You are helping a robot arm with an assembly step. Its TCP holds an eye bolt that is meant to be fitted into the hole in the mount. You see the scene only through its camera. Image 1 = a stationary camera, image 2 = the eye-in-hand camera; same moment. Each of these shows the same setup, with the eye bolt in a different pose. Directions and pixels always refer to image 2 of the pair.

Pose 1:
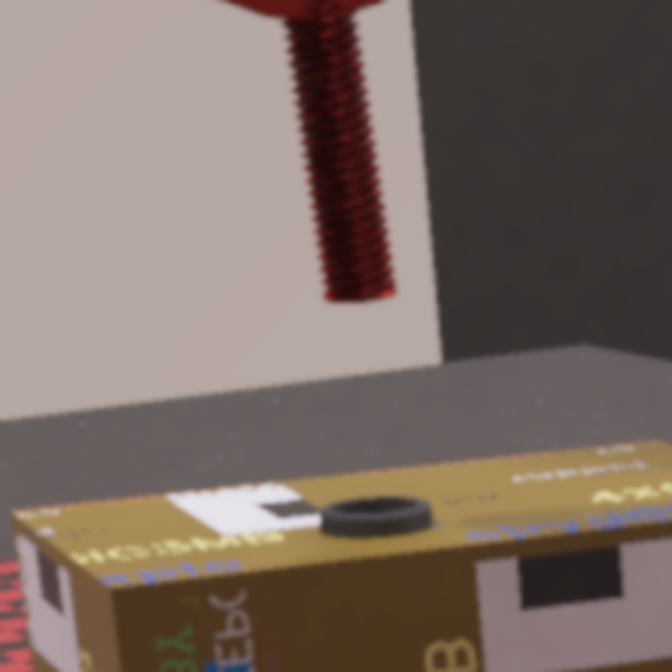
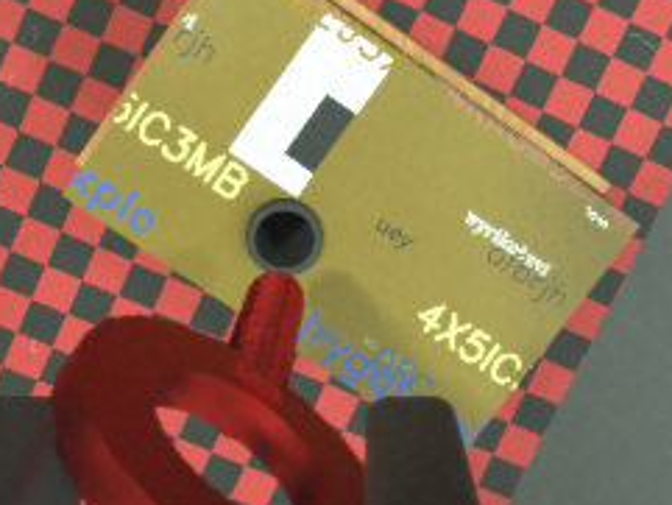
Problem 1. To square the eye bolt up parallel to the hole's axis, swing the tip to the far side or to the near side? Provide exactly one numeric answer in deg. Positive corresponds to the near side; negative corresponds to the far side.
0

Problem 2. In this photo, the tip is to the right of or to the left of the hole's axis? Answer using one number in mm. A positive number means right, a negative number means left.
-1.1

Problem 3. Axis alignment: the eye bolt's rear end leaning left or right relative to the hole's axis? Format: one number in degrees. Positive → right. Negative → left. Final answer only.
-5
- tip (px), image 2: (276, 298)

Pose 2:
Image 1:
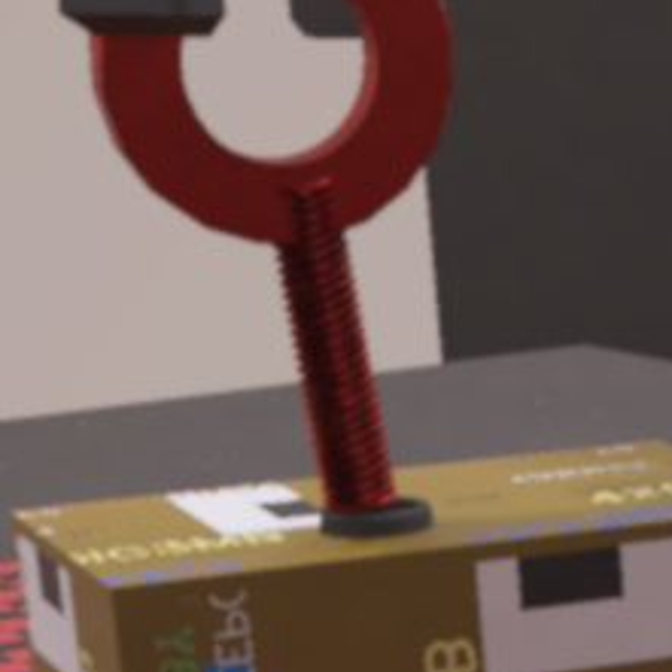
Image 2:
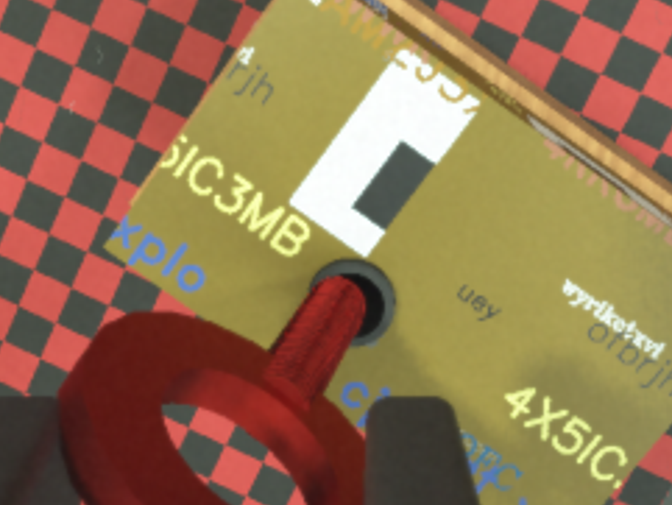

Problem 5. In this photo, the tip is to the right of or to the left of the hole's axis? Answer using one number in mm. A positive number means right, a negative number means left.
-1.8

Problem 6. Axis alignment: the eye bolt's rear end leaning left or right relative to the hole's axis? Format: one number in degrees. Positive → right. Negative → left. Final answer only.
-8
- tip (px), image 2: (337, 304)

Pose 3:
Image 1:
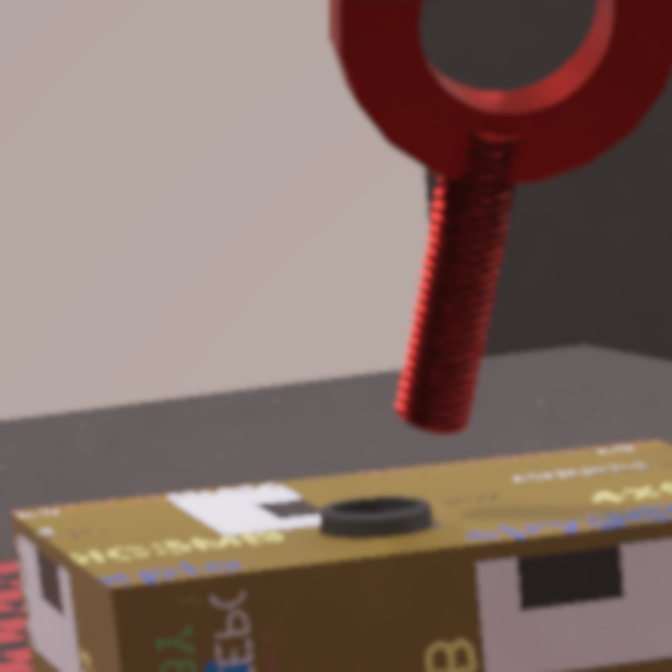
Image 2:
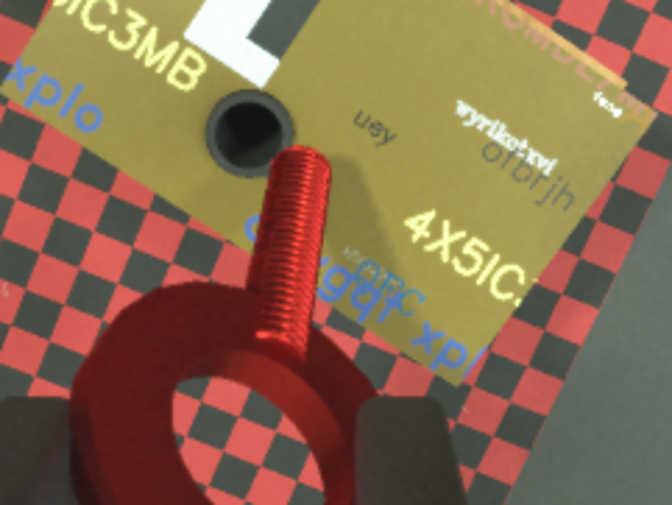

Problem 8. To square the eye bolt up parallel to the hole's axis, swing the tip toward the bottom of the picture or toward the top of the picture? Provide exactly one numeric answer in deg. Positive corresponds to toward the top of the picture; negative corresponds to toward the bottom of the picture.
-23

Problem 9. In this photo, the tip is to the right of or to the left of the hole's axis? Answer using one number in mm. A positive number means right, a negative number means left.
7.3

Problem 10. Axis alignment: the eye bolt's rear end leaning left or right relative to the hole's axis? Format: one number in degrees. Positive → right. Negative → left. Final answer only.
-5
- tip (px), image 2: (301, 169)

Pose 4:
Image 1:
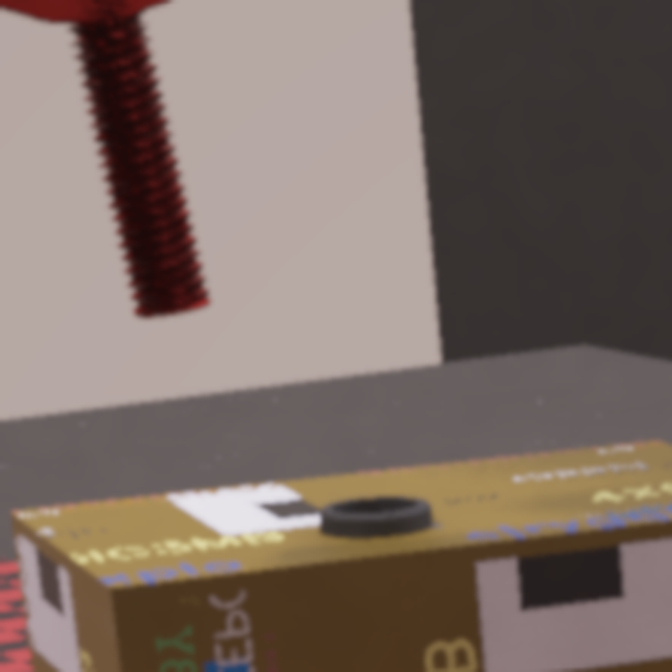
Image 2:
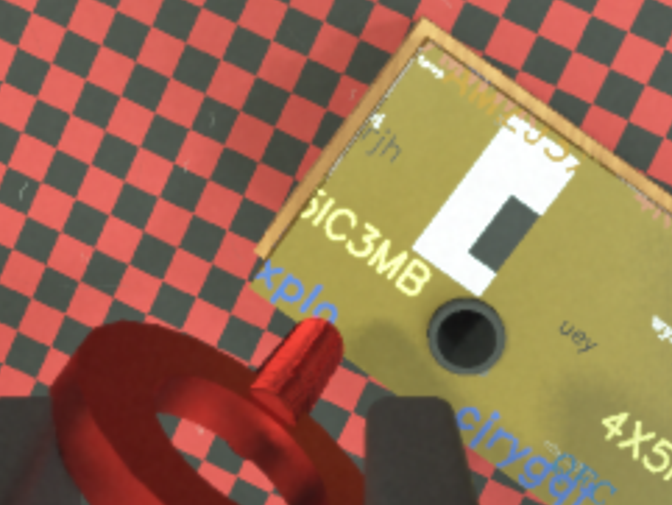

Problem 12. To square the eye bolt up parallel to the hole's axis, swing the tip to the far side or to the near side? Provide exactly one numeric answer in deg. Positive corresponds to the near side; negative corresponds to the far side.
4

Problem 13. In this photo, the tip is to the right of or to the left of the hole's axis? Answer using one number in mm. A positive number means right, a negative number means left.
-21.3

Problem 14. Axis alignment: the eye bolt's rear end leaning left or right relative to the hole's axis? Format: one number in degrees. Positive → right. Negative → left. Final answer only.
-5
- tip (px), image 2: (315, 345)
